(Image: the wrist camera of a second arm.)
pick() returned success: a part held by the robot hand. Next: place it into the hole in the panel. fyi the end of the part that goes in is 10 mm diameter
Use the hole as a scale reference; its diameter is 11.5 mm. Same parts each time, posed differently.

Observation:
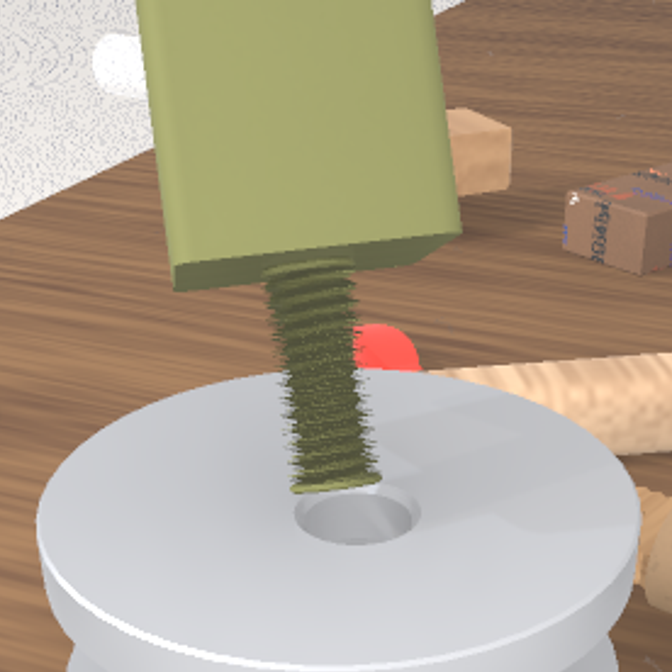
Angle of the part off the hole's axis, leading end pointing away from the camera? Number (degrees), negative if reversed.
-25.0
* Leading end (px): (336, 487)
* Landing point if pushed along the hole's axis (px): (337, 513)

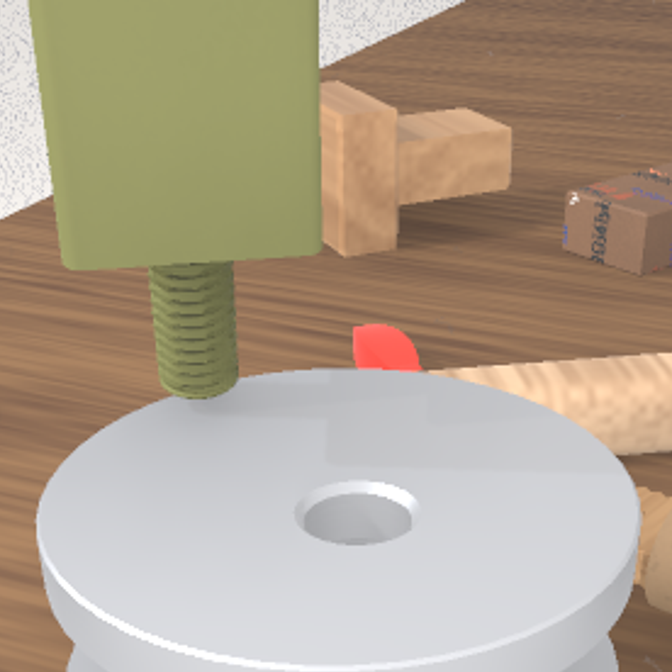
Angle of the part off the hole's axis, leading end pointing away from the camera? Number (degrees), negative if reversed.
9.0
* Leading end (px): (199, 378)
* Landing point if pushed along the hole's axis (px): (200, 399)

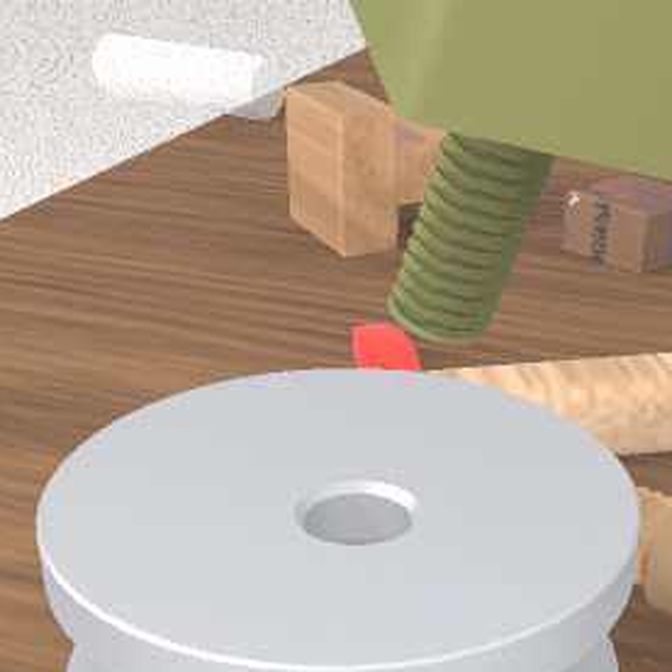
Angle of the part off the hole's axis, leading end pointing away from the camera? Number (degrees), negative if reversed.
7.6
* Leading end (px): (436, 318)
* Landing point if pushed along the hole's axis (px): (431, 524)

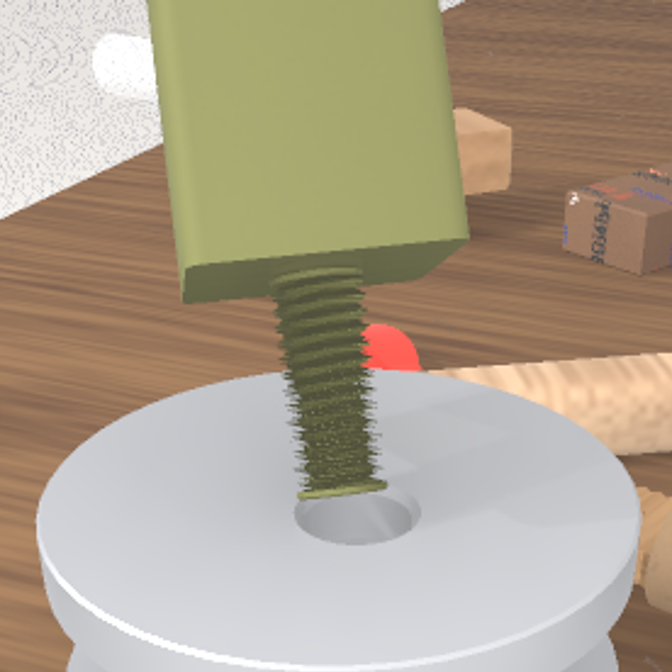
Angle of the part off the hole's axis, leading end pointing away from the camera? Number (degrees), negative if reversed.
-27.5
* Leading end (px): (342, 494)
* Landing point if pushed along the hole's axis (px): (343, 513)

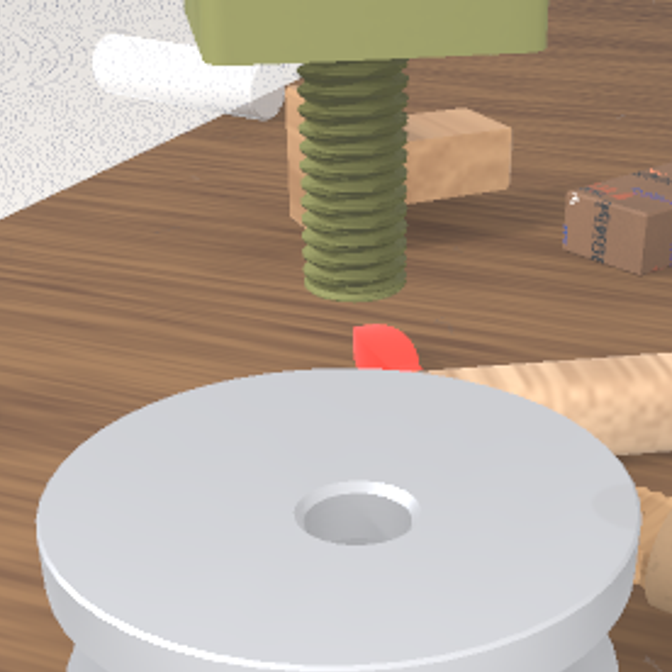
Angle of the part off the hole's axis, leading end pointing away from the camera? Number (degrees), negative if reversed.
0.0
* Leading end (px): (355, 285)
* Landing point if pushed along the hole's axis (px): (357, 511)

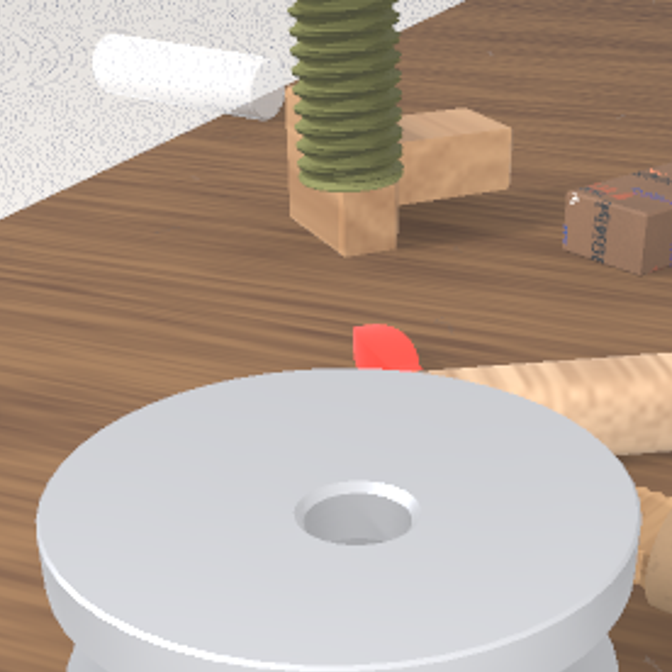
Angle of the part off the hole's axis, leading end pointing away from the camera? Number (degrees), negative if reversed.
-1.1
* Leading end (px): (351, 178)
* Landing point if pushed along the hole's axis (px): (355, 502)

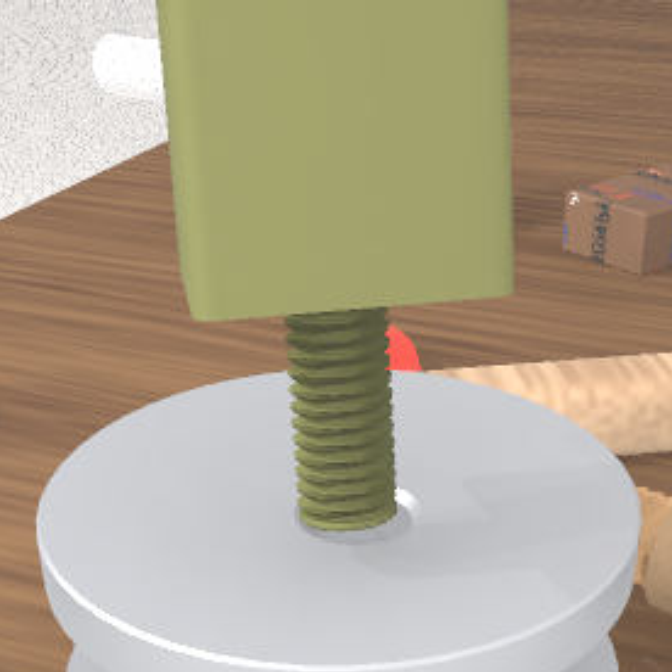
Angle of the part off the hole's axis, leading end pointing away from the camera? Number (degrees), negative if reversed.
-9.9
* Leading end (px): (348, 514)
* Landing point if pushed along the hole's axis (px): (348, 553)

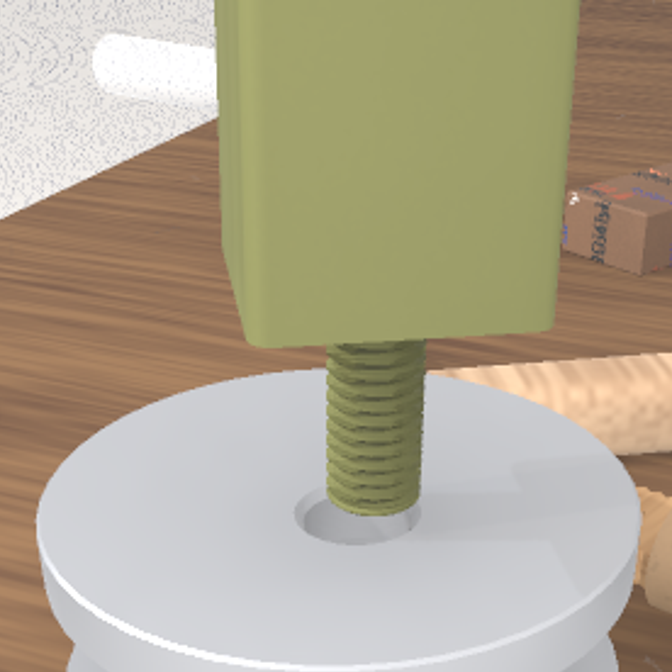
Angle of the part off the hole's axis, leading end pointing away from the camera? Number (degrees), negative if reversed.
0.5
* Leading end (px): (373, 494)
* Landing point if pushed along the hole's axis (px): (373, 517)
